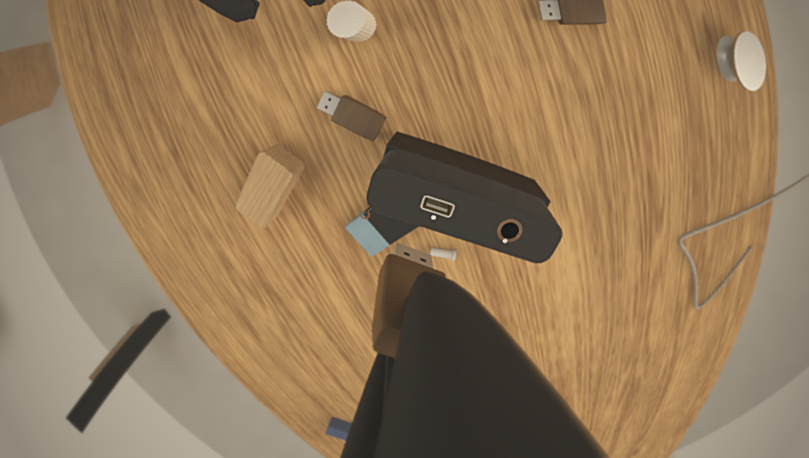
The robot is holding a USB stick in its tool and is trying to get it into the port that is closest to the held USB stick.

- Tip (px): (411, 254)
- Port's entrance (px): (437, 206)
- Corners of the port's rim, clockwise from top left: (425, 196), (453, 205), (449, 216), (421, 207)
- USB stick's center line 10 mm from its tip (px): (412, 270)
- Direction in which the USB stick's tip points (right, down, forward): [0.00, -0.40, 0.92]
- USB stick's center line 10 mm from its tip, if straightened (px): (408, 272)
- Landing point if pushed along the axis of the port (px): (421, 200)
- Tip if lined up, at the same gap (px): (434, 261)

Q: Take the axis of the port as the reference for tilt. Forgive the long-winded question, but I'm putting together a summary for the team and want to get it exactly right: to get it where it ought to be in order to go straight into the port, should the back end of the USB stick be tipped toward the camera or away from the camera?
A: Away

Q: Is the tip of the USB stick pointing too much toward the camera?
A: No

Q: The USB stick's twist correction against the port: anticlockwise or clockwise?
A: The twist correction is anticlockwise.

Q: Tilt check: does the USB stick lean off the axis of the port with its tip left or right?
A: Left

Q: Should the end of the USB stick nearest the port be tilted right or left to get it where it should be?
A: right

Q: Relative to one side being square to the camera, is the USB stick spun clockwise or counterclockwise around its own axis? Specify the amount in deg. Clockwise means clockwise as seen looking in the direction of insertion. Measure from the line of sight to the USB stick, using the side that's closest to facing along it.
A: 25 deg clockwise

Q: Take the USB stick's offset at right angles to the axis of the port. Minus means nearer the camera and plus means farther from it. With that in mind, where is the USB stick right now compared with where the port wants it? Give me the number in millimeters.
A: -1.8 mm

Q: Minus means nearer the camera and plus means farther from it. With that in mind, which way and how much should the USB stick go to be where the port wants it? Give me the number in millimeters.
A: +1.8 mm
